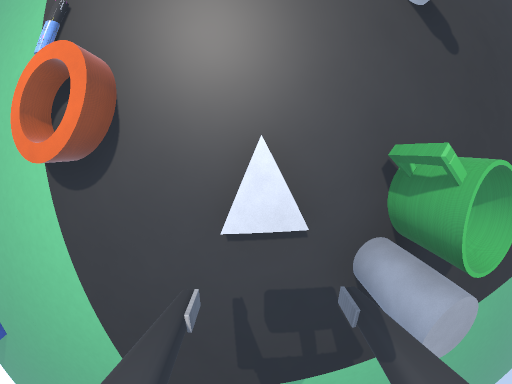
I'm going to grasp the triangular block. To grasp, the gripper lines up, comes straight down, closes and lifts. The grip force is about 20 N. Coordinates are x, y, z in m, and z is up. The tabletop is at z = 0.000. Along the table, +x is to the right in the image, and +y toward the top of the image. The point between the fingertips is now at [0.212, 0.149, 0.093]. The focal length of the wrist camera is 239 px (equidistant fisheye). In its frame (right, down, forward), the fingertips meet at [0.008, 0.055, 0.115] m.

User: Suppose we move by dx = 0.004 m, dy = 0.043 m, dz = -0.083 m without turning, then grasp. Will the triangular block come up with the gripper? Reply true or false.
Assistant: true
